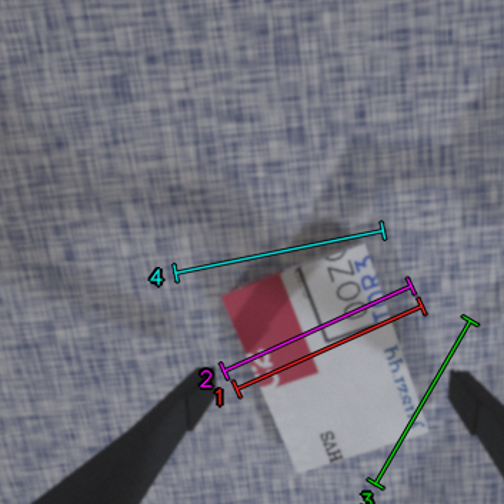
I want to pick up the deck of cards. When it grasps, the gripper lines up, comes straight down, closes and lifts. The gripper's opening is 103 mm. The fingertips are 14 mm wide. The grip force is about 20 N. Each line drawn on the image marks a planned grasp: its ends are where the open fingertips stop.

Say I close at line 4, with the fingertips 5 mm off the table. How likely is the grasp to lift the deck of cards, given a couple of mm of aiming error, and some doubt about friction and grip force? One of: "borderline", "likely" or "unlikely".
unlikely
